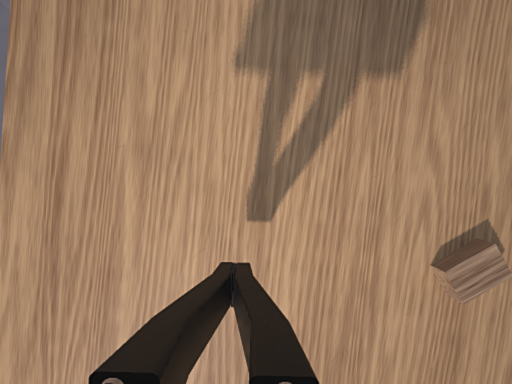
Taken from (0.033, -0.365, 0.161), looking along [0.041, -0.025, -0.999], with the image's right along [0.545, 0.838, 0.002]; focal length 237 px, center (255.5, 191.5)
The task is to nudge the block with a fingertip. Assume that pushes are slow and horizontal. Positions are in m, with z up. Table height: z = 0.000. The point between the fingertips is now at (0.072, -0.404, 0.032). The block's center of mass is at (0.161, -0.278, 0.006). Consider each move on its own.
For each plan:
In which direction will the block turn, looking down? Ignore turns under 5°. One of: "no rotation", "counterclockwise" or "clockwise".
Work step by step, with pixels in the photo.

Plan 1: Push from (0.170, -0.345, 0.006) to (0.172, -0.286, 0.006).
Center of mass: (470, 270)
Path: (390, 335) to (467, 291)
Looking along the push, its line passes 0.012 m right of the center of mass.
Pushing on the right turns it counterclockwise.
Answer: counterclockwise

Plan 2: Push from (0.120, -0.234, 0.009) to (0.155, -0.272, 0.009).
Center of mass: (470, 270)
Path: (499, 184) to (476, 260)
The line of the push goes through the center of mass.
The fingertip meets that side 45° from head-on, so it slides along it, and the force ends up left of the center of mass.
That turns it clockwise.
Answer: clockwise

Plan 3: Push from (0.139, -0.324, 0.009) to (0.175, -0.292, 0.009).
Center of mass: (470, 270)
Path: (396, 282) to (464, 301)
Looking along the push, its line passes 0.020 m right of the center of mass.
Pushing on the right turns it counterclockwise.
Answer: counterclockwise
